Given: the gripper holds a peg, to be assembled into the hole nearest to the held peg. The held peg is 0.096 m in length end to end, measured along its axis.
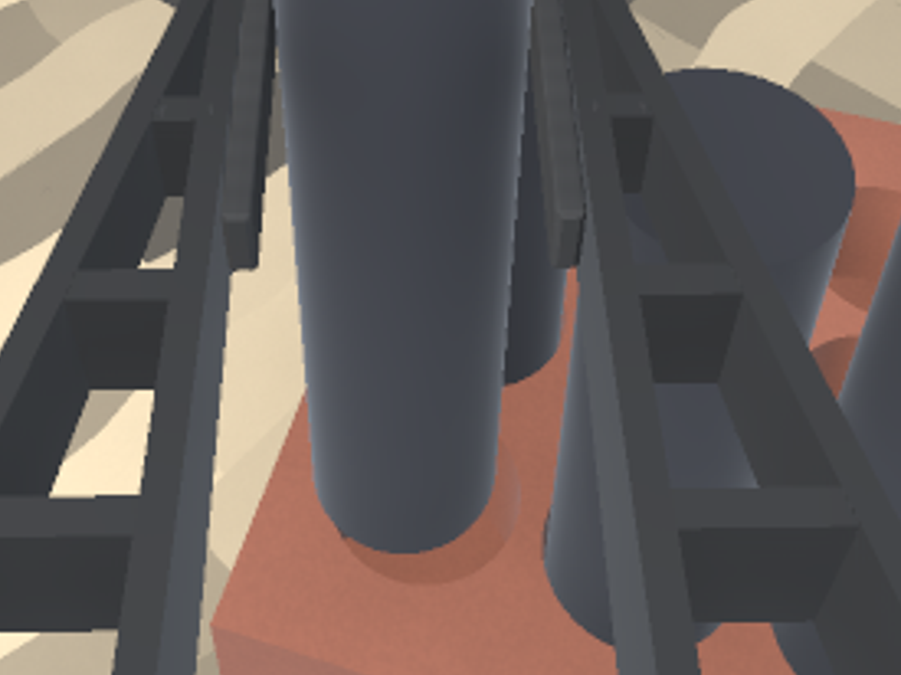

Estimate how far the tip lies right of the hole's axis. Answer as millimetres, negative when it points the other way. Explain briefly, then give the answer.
Tip at (404,463), hole at (425,489)
Gap along the axis ≈ 4.8 mm
Pushed straight in, it lands at (404,483)
Its miss has a component of 20.9 px left
Scale that way ≈ 7.8 px/mm
Offset = 20.9 / 7.8 = 2.7 mm
Answer: -2.7
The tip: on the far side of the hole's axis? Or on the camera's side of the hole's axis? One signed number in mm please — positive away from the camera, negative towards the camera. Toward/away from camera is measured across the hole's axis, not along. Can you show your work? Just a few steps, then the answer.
Tip at (404,463), hole at (425,489)
Gap along the axis ≈ 4.8 mm
Pushed straight in, it lands at (404,483)
Its miss has a component of 6.5 px away from the camera
Scale that way ≈ 7.44 px/mm
Offset = 6.5 / 7.44 = 0.9 mm
Answer: 0.9
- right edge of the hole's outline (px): (520,489)
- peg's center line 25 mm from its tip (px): (403,349)
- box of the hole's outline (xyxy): [330, 403, 520, 585]
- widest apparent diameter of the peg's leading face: 183 px
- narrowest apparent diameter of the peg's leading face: 171 px
